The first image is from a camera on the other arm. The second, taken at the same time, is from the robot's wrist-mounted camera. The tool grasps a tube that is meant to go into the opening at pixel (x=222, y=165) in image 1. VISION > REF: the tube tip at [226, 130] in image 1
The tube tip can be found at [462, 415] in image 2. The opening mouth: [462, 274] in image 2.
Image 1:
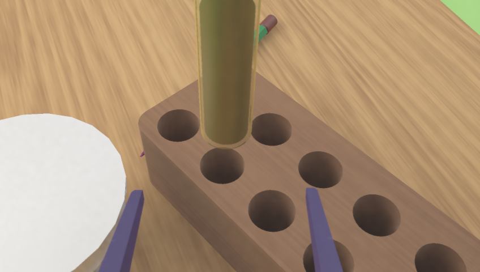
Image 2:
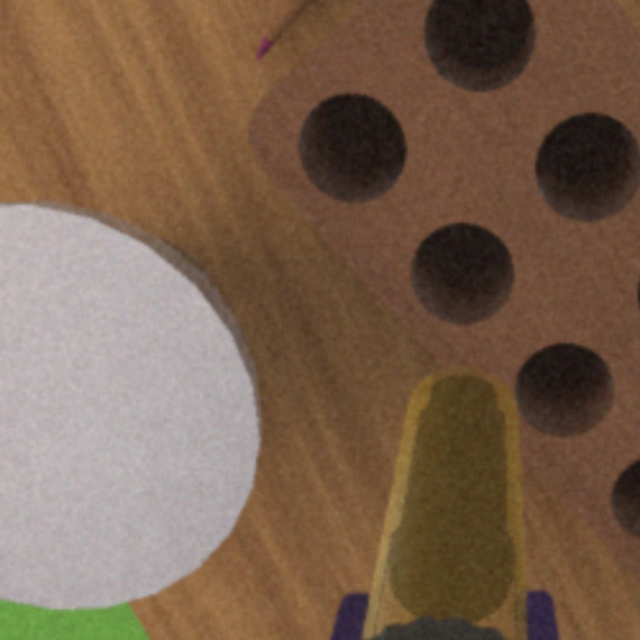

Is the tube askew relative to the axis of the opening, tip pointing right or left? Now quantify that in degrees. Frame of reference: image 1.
0°
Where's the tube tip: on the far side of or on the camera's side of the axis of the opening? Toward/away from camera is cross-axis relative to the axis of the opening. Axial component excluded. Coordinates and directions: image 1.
camera's side
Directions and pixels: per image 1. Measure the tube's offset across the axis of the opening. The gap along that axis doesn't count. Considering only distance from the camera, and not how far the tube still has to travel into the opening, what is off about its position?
It is too close to the camera
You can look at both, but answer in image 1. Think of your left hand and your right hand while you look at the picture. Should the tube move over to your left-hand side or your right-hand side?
It should move over to the left-hand side.
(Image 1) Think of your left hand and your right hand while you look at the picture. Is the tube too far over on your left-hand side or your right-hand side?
It's too far over on the right-hand side.
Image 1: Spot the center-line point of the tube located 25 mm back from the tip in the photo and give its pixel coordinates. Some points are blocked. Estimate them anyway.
[226, 81]
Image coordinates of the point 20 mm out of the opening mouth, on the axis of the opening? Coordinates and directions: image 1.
[222, 137]
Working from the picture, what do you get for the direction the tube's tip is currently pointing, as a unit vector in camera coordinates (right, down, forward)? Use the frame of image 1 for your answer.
[-0.03, 0.62, 0.78]
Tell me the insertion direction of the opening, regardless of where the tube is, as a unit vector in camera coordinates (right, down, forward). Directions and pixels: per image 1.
[-0.03, 0.62, 0.78]
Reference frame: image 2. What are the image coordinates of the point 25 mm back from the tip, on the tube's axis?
[457, 477]
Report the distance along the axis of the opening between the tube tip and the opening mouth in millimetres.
40.4 mm
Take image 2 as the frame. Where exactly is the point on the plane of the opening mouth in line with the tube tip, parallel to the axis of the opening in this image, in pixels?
[468, 341]
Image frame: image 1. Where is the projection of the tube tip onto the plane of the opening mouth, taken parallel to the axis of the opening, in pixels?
[225, 190]
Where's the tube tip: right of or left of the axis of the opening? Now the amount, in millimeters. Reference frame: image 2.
2.3 mm right
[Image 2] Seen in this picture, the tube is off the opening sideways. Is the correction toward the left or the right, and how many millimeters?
Toward the left, 2.3 mm
